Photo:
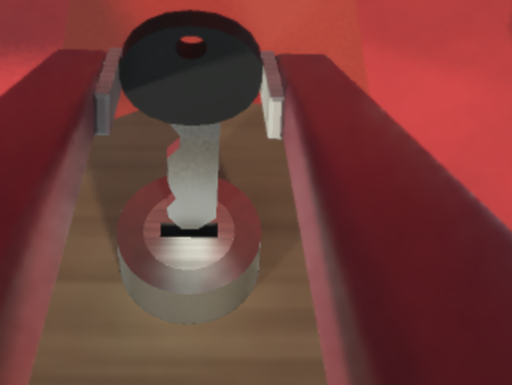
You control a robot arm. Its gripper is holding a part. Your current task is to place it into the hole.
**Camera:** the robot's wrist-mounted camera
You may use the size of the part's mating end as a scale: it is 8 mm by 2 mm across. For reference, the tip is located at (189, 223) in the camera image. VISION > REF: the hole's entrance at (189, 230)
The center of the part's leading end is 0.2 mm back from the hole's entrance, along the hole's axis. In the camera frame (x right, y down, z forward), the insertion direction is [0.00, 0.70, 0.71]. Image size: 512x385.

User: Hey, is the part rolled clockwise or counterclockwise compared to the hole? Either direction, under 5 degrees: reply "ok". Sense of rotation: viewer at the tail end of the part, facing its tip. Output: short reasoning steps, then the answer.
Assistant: Across its tip, its midline runs from (181, 223) to (197, 224)
Matched to the hole, that would run from (181, 223) to (197, 224)
So it's rolled about 0°
=> ok
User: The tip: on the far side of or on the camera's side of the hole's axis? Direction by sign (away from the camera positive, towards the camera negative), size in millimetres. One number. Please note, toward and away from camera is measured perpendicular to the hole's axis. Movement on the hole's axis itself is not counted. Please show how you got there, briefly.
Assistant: Tip at (189, 223), hole at (189, 230)
Gap along the axis ≈ 0.2 mm
Pushed straight in, it lands at (189, 224)
Its miss has a component of 5.6 px away from the camera
Scale that way ≈ 5.43 px/mm
Offset = 5.6 / 5.43 = 1.0 mm
=> 1.0
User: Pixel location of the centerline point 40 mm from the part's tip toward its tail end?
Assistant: (191, 35)
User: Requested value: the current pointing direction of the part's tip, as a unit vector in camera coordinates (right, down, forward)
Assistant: [-0.02, 0.70, 0.71]
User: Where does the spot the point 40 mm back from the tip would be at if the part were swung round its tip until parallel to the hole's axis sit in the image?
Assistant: (185, 36)
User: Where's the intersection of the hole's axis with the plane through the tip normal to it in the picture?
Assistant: (189, 229)
